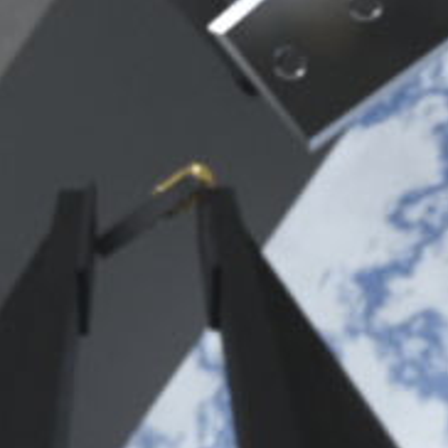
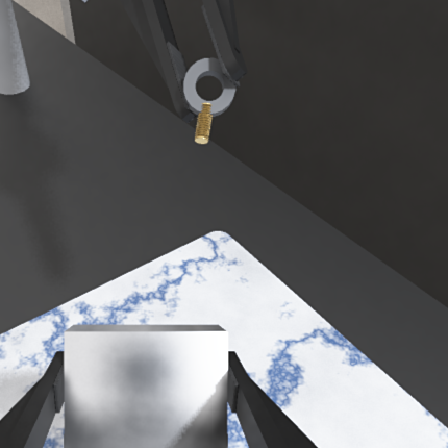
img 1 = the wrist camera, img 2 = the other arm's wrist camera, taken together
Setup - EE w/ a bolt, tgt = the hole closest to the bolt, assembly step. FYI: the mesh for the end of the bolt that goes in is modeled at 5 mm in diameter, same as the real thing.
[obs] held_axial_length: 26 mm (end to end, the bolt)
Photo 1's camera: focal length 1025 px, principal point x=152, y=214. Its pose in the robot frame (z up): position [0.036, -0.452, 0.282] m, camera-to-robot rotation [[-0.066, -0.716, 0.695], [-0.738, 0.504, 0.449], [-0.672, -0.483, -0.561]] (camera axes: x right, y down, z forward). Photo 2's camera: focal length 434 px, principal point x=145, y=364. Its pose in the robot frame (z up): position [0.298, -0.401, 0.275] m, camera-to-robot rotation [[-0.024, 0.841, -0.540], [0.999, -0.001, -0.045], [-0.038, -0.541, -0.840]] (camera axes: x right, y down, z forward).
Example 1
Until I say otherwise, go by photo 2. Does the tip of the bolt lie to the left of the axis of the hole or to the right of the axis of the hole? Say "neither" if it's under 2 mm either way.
Right
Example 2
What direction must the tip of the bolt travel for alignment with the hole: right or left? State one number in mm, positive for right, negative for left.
-3.9
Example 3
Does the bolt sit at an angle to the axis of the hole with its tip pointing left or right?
Left
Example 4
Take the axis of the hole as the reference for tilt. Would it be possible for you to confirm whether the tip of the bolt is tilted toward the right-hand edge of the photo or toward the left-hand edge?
It is tilted toward the left-hand edge.
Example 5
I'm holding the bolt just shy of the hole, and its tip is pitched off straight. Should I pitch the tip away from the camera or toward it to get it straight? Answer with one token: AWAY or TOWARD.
TOWARD
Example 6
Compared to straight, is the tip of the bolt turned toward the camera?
No
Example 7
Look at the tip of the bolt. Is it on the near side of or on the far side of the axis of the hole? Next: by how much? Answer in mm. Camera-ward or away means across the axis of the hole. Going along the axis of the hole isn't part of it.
Far side, 2.2 mm
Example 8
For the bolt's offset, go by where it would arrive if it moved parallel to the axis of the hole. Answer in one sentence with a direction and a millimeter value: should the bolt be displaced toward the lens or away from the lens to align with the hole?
It should be displaced 2.2 mm toward the lens.
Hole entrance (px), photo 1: x=289, y=62
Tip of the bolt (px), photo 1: x=199, y=179
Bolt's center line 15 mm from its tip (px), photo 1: x=154, y=210
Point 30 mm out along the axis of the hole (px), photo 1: x=259, y=98
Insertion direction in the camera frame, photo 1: [0.30, -0.35, 0.89]
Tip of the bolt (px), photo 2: x=201, y=140
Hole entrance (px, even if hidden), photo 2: x=190, y=329
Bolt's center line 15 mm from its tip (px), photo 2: x=208, y=95
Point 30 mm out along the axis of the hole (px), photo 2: x=190, y=241
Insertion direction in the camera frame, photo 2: [0.00, 1.00, -0.01]
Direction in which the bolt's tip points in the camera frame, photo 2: [-0.14, 0.98, 0.11]
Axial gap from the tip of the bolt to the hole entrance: 65.5 mm
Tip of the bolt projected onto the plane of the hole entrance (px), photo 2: x=201, y=329
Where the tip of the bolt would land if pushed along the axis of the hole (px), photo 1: x=279, y=80
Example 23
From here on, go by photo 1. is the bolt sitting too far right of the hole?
no
